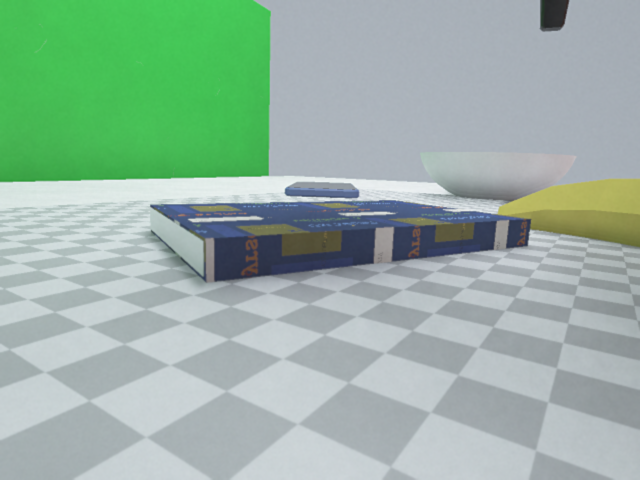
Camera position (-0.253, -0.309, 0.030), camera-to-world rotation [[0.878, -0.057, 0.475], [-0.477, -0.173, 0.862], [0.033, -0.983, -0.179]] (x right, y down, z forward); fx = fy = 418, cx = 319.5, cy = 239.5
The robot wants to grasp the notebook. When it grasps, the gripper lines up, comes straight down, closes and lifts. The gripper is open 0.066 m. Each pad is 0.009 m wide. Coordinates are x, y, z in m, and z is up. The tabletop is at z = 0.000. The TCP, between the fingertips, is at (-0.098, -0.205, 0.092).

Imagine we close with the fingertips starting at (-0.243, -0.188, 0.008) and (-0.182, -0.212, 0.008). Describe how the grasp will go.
It slips out as the fingers close.
